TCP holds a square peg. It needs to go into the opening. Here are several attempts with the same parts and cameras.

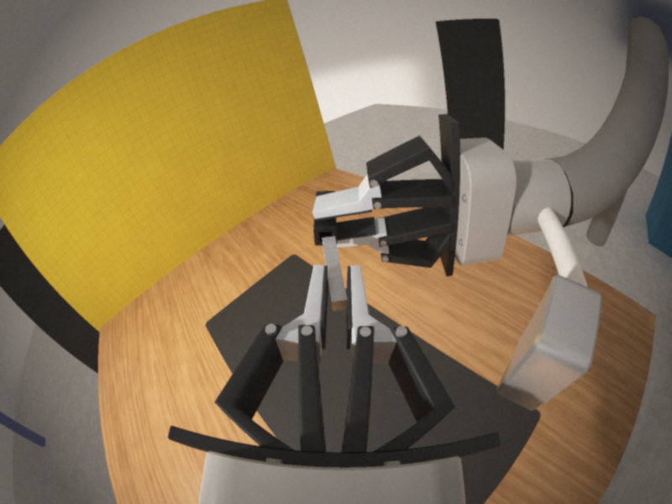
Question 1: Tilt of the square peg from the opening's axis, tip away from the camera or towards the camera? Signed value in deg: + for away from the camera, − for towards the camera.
0
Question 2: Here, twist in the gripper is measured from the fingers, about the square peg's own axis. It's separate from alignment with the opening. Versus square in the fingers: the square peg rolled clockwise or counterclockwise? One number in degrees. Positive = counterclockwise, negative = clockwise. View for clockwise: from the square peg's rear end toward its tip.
3
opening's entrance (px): (325, 237)
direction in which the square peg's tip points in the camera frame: [-0.13, -0.66, 0.74]

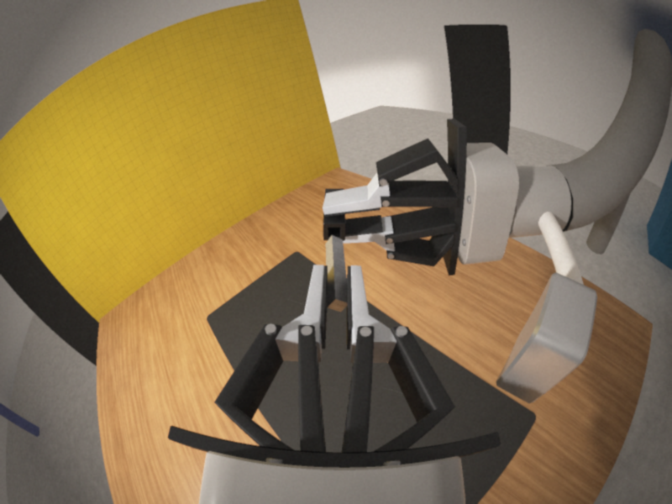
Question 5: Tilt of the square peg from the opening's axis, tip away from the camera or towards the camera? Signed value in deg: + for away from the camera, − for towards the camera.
0
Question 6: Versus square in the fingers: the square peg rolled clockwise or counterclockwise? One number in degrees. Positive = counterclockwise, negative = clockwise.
-31
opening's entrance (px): (334, 232)
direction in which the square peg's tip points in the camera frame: [-0.05, -0.66, 0.75]
